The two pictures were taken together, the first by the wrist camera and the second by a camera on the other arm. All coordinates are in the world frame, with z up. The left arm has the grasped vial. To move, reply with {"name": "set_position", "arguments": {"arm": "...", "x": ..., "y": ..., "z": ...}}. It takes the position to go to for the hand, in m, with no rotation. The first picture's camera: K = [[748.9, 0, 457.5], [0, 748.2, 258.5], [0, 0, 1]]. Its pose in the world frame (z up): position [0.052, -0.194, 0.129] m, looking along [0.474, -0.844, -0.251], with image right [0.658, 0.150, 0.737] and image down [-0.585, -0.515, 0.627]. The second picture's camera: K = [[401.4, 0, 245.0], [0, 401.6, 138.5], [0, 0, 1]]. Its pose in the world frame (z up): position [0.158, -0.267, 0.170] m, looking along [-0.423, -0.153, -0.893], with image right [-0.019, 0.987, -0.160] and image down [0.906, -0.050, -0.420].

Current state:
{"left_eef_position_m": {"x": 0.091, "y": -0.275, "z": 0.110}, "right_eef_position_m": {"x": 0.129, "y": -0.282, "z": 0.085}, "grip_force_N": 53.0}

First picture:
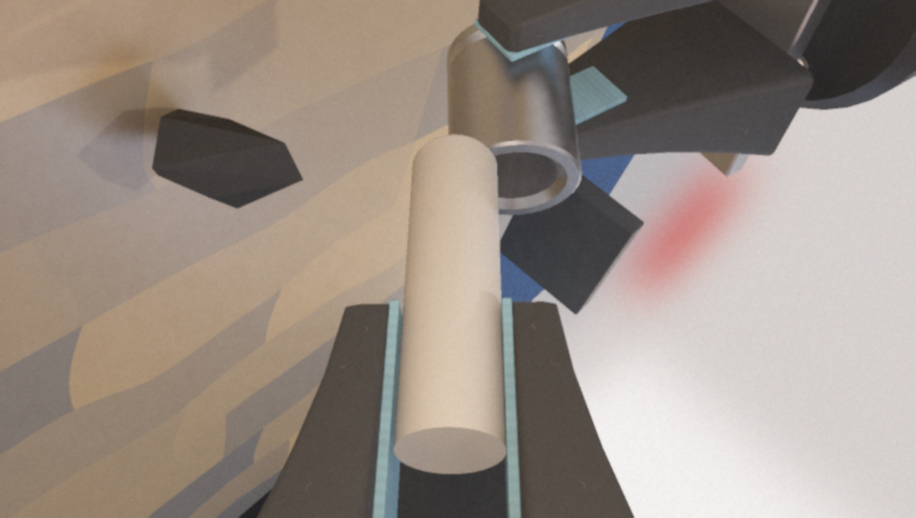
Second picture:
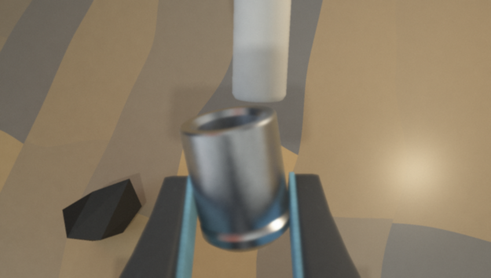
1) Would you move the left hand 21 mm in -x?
{"name": "set_position", "arguments": {"arm": "left", "x": 0.070, "y": -0.275, "z": 0.110}}

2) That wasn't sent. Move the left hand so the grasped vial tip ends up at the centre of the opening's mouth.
{"name": "set_position", "arguments": {"arm": "left", "x": 0.099, "y": -0.281, "z": 0.116}}
